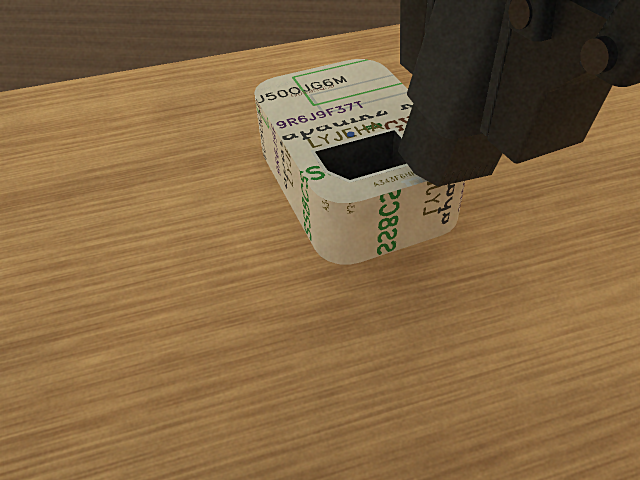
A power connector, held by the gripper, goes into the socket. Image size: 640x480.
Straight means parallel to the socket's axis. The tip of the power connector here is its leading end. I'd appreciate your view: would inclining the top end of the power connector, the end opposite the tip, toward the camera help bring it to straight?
No
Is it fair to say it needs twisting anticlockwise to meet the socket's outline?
No
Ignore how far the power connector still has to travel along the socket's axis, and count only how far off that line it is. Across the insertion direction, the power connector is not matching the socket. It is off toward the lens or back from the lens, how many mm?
Toward the lens, 3 mm.
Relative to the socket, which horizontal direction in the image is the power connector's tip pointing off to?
Left
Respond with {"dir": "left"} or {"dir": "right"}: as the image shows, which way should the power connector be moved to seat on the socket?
{"dir": "left"}
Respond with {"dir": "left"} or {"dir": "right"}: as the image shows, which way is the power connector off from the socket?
{"dir": "right"}
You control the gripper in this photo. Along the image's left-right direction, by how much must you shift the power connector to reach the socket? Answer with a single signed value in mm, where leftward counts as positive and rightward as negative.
+20 mm
